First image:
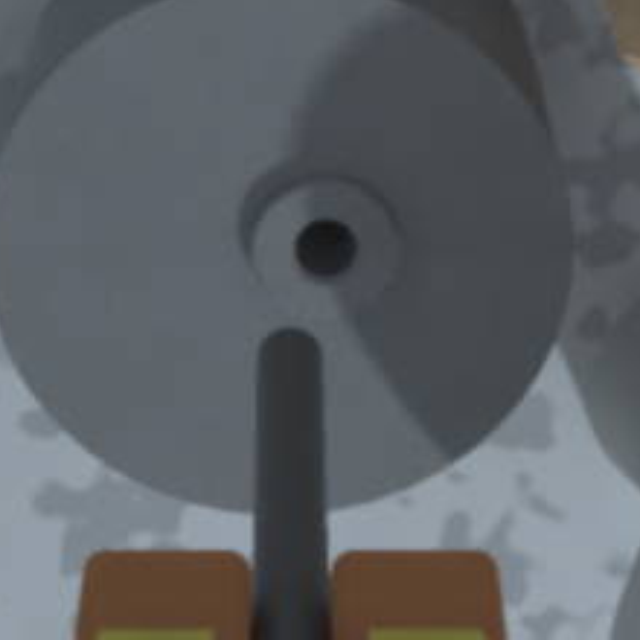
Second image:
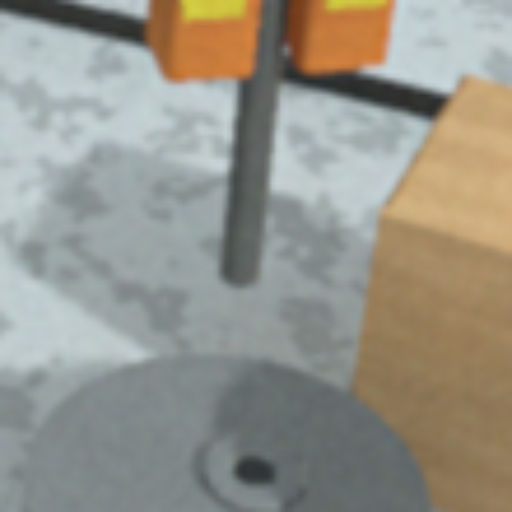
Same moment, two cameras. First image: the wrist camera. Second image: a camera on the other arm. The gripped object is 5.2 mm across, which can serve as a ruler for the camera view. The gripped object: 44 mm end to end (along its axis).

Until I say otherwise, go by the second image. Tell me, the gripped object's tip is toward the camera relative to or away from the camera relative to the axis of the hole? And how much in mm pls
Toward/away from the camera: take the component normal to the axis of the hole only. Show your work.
The second image: leading end at (238, 278), hole at (254, 468)
The first image: leading end at (289, 353), hole at (325, 251)
Let g be the gap along the axis, d the offset away from the second image's camera, and s the offset to the right in the second image
s ≈ -5.0 mm
In the second image it looks 23.7 mm out along the axis: 0.72 g + 0.7 d + 0.01 s = 23.7
In the first image it looks 7.9 mm out along the axis: 0.45 g - 0.83 d + 0.32 s = 7.9
Solving: g = 28.9 mm, d = 4.2 mm
So: Away, 4.2 mm

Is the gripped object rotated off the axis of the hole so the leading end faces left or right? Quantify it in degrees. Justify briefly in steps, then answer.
Leading end at (238, 278)
30 mm back along its center line: (259, 84)
If it were straight, that would be at (259, 86)
The difference has a component of 1.0 px left
At about 8.4 px/mm, that's 1.0 / 8.4 = 0.1 mm
Its back end leans asin(0.1 / 30) = 0° that way
So: 0 degrees

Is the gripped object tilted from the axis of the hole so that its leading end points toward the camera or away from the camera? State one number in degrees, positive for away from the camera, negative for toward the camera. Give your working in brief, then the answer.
Leading end at (238, 278)
30 mm back along its center line: (259, 84)
If it were straight, that would be at (259, 86)
The difference has a component of 2.4 px away from the camera
At about 4.62 px/mm, that's 2.4 / 4.62 = 0.5 mm
Its back end leans asin(0.5 / 30) = 1° that way, so its leading end points toward the camera
So: -1

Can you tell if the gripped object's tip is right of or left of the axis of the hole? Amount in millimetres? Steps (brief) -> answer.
Leading end at (238, 278), hole at (254, 468)
Gap along the axis ≈ 29.0 mm
Pushed straight in, it lands at (220, 441)
Its miss has a component of 37.0 px left
Scale that way ≈ 7.45 px/mm
Offset = 37.0 / 7.45 = 5.0 mm
So: Left, 5.0 mm

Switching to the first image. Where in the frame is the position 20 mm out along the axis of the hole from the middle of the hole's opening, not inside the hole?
(329, 360)

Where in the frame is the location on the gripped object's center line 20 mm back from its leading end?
(290, 488)

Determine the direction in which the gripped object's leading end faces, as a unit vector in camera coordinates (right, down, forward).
[0.00, -0.25, 0.97]

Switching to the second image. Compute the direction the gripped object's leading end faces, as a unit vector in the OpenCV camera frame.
[0.01, 0.82, 0.57]

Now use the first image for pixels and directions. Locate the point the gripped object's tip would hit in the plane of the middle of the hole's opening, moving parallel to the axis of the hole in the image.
(290, 194)

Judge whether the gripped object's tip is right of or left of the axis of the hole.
Left

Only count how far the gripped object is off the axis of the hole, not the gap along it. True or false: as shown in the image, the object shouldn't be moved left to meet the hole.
True
